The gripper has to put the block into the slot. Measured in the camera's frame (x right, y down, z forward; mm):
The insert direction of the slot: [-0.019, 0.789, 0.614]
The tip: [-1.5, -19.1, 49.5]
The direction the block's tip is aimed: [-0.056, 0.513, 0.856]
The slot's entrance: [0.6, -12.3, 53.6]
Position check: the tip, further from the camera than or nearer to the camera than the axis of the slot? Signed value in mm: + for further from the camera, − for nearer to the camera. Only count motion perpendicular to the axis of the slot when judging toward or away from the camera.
1.0

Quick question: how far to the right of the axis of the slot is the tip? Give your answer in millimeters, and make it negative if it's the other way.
-2.2

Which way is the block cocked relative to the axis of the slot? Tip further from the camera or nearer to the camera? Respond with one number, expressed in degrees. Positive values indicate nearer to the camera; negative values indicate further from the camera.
-21

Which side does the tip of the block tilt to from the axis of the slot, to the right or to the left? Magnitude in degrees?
2 deg left
